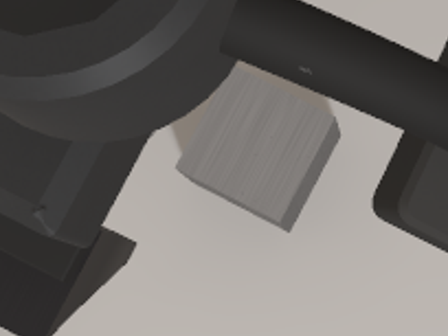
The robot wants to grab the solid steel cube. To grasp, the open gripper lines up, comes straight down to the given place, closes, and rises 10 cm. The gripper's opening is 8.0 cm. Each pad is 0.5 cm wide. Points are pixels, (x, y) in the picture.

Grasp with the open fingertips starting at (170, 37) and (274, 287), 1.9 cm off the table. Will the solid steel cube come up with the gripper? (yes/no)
no
